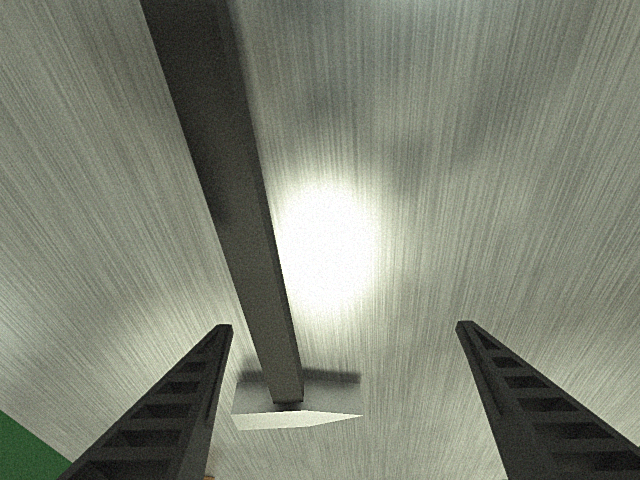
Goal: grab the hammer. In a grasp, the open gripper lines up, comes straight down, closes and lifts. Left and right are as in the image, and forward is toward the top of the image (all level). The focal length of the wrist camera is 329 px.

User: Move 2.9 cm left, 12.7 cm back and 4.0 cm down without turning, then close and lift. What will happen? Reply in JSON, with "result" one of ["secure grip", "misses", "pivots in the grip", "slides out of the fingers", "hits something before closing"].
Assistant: {"result": "hits something before closing"}

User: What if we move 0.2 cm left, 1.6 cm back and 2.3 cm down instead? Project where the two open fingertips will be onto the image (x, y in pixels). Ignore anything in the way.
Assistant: (243, 308) and (424, 306)

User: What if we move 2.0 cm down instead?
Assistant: (242, 289) and (439, 287)

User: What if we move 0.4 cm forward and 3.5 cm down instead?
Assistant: (247, 259) and (430, 256)
